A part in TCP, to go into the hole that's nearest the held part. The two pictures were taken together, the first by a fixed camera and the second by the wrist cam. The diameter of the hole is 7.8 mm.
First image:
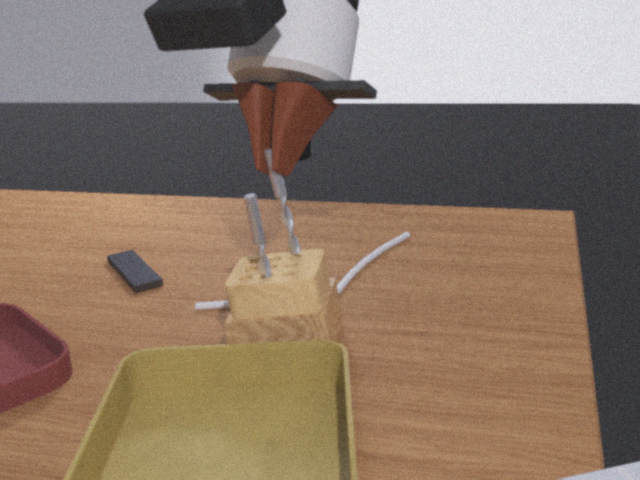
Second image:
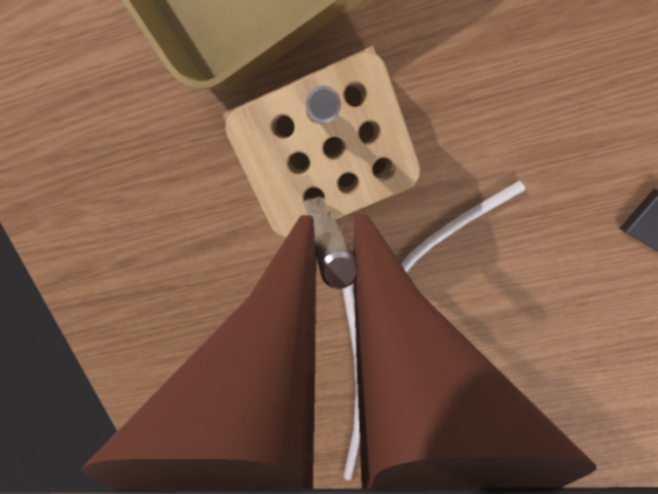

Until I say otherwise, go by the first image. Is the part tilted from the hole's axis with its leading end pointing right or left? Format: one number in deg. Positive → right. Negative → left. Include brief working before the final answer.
Leading end at x=295, y=252
50 mm back along its center line: x=276, y=178
If it were straight, that would be at x=281, y=177
The difference has a component of 4.4 px left
At about 1.62 px/mm, that's 4.4 / 1.62 = 2.7 mm
Its back end leans asin(2.7 / 50) = 3° that way, so its leading end points right
Final answer: 3
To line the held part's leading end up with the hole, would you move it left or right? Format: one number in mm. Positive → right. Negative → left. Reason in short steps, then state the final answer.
Leading end at x=295, y=252, hole at x=295, y=256
Gap along the axis ≈ 2.2 mm
Pushed straight in, it lands at x=296, y=255
Its miss has a component of 1.3 px right
Scale that way ≈ 1.57 px/mm
Offset = 1.3 / 1.57 = 0.8 mm
Final answer: -0.8
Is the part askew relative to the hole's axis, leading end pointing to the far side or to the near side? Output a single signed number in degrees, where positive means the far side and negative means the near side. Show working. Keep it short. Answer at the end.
If it were straight, the part would be seen about 69° from end-on
It's seen about 71° from end-on
Its back end leans 71 - 69 = 2° to the far side, so its leading end points to the near side
Final answer: -2
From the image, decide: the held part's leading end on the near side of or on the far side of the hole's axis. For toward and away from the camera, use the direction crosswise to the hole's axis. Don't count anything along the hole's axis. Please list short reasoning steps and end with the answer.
Leading end at x=295, y=252, hole at x=295, y=256
Gap along the axis ≈ 2.2 mm
Pushed straight in, it lands at x=296, y=255
Its miss has a component of 0.6 px to the far side
Scale that way ≈ 0.56 px/mm
Offset = 0.6 / 0.56 = 1.1 mm
Final answer: Far side
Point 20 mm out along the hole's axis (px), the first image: x=289, y=227
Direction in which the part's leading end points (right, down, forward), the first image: [0.22, 0.92, 0.31]
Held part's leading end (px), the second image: x=314, y=203
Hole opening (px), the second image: x=314, y=198
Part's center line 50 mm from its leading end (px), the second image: x=329, y=243
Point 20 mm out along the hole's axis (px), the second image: x=314, y=210
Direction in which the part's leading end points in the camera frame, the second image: [-0.11, -0.29, 0.95]
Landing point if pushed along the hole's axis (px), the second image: x=314, y=202
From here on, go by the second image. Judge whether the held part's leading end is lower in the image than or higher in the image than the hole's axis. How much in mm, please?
Lower, 1.4 mm
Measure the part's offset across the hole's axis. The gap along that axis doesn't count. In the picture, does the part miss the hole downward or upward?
It misses downward in the picture.
